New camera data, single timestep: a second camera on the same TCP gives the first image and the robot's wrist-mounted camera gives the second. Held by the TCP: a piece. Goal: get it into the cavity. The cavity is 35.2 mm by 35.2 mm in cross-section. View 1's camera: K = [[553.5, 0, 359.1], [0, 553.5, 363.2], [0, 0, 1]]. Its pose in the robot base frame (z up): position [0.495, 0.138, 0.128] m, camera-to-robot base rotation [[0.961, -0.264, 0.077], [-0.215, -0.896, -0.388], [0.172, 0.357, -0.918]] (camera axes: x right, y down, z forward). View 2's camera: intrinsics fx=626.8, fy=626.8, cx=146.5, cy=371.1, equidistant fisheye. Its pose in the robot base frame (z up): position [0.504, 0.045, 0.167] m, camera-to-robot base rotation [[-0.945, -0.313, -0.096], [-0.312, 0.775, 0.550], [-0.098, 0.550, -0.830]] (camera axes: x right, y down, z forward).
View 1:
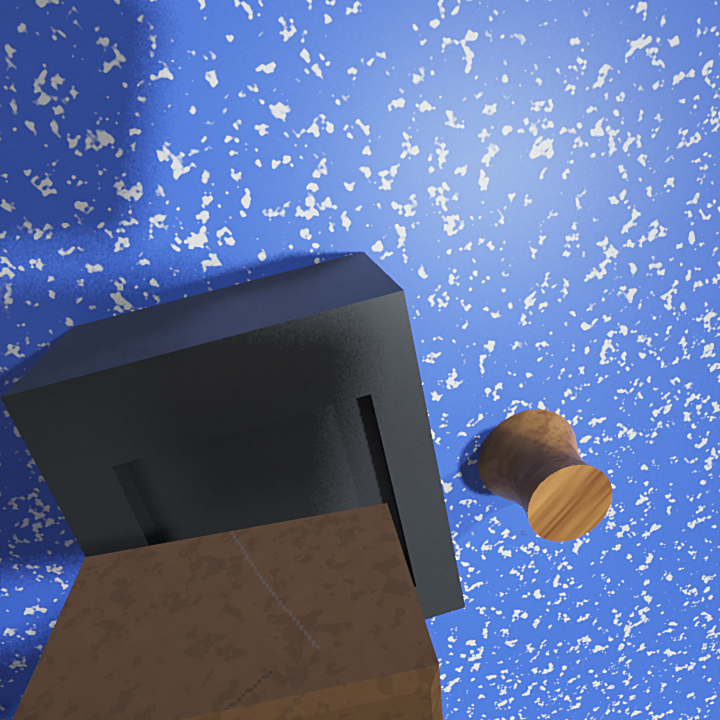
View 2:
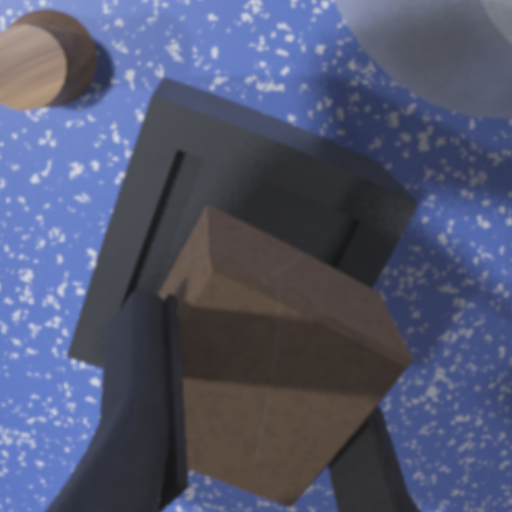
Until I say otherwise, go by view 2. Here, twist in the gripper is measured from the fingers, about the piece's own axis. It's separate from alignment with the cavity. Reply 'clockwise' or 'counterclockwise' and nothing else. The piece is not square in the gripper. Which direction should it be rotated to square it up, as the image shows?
clockwise
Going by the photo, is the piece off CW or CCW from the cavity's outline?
It's off 6.5° CW.
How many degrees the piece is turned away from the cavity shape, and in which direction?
6.5° clockwise
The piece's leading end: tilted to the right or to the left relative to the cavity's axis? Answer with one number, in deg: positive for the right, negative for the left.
-1.3
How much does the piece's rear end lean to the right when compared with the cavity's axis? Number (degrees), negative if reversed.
1.3
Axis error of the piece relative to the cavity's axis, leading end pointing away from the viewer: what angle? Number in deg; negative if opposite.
-0.6
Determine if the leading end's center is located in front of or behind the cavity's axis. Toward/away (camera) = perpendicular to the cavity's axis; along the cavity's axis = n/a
Behind
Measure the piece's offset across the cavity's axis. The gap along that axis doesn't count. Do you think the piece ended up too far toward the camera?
No
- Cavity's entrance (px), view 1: [279, 532]
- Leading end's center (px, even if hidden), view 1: [265, 631]
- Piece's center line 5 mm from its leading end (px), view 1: [265, 670]
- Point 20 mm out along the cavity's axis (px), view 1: [286, 646]
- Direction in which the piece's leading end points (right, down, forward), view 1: [-0.15, -0.36, 0.92]
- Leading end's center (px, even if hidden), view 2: [247, 324]
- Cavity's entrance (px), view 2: [235, 269]
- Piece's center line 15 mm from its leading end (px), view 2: [254, 377]
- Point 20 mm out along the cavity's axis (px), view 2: [238, 321]
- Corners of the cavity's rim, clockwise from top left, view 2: [177, 149], [361, 220], [282, 372], [117, 316]
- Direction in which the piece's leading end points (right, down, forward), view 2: [0.07, -0.56, 0.83]
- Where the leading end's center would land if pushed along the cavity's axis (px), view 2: [243, 277]
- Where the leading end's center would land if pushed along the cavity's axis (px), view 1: [263, 531]
